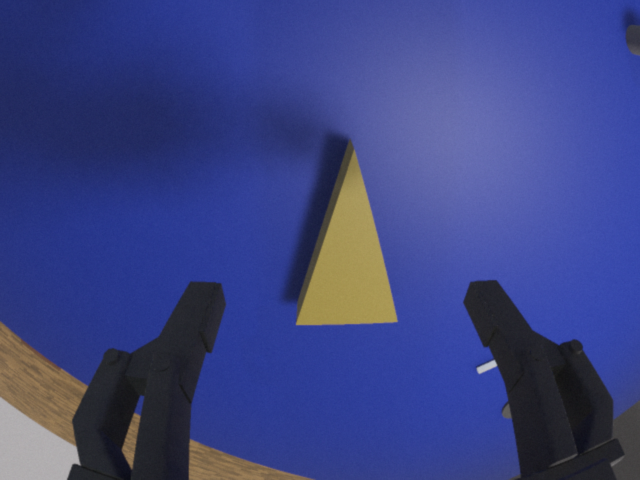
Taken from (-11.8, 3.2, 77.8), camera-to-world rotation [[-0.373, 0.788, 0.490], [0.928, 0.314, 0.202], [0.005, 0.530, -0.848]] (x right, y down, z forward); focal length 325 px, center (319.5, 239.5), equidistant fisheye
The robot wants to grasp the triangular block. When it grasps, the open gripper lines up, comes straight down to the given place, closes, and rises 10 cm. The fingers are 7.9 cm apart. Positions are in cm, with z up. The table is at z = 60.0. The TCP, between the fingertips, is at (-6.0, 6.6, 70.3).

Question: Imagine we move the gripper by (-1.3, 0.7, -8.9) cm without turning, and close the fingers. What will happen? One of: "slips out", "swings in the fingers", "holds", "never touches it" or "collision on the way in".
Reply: holds

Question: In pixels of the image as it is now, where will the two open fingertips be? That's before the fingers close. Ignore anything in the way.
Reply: (283, 168) and (428, 171)

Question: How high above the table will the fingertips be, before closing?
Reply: 1.4 cm

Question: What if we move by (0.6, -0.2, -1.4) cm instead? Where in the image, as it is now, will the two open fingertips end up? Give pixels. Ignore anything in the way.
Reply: (223, 277) and (439, 277)

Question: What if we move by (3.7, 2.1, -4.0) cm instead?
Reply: (268, 303) and (426, 302)

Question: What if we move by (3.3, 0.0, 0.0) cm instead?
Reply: (209, 351) and (414, 352)

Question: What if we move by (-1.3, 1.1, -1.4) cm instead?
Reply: (273, 248) and (493, 248)

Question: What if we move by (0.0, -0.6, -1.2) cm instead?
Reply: (215, 265) and (442, 266)

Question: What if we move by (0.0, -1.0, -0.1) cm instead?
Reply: (196, 281) and (443, 282)

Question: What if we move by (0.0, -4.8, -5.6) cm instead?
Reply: (158, 180) and (328, 175)
